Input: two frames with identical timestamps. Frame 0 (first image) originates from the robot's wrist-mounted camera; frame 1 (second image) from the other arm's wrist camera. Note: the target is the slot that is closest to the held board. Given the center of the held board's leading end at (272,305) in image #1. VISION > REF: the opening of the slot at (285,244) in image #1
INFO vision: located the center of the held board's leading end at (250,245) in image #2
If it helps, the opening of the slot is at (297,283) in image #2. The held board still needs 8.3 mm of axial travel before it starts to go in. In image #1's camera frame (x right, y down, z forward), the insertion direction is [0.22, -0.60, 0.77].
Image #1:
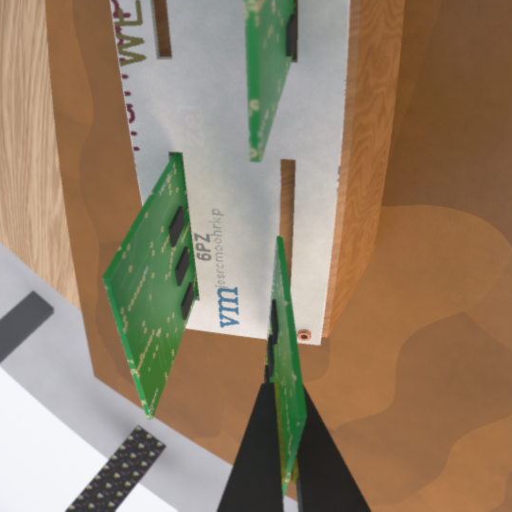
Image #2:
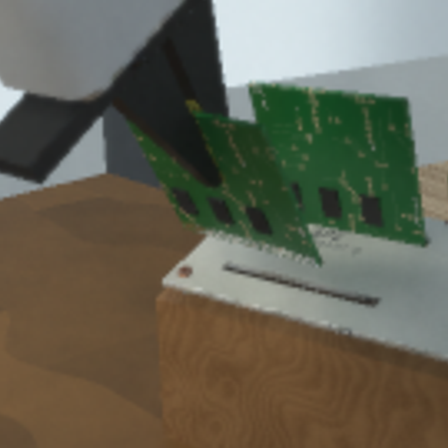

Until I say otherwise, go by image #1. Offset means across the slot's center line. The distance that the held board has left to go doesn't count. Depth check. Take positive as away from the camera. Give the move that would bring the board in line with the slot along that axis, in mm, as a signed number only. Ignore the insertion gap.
-16.4

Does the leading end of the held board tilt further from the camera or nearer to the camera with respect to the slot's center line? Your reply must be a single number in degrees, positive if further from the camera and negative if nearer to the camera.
1

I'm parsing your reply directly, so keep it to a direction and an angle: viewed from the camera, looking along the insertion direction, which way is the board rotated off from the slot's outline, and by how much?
clockwise 3°

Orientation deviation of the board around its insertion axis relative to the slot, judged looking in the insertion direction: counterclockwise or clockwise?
clockwise

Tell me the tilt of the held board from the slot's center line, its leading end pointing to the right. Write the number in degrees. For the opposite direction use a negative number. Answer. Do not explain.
-13

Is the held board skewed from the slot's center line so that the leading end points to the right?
No
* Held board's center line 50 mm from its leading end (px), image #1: (287,467)
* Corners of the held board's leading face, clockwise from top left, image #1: (276,236), (282,236), (269,358), (264,359)
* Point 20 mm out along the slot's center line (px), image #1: (275,296)
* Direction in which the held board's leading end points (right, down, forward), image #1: [0.00, -0.61, 0.79]
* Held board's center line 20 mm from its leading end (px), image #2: (227,197)
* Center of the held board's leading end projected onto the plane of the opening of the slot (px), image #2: (256,268)
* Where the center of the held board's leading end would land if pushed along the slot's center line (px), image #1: (276,285)
